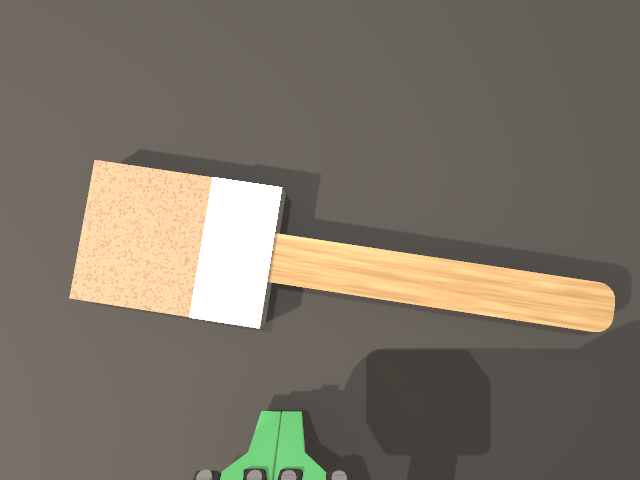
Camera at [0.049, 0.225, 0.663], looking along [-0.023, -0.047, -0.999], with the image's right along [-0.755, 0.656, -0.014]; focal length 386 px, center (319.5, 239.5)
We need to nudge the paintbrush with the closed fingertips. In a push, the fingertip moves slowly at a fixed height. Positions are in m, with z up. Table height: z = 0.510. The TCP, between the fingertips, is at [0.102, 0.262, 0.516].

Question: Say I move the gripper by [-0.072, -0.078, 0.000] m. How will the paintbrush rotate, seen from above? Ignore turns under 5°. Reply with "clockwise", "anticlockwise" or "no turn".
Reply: anticlockwise

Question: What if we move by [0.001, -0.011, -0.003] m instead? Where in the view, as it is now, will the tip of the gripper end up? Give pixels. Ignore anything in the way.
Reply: [262, 405]
